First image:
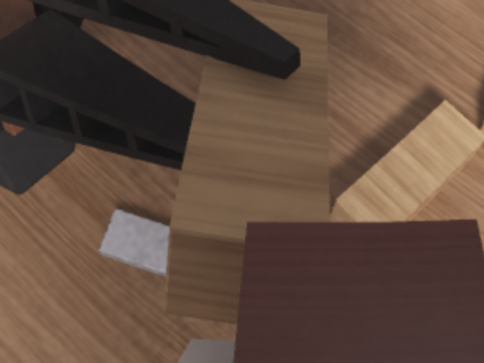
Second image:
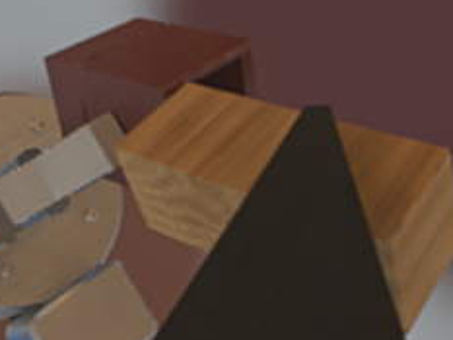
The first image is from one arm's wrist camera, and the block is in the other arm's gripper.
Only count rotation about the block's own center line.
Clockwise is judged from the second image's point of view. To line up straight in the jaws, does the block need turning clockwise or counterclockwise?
Clockwise
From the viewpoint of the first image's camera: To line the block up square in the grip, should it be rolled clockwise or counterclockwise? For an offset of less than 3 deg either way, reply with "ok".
Counterclockwise
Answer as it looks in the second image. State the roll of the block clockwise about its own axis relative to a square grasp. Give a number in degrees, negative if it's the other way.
-11.7
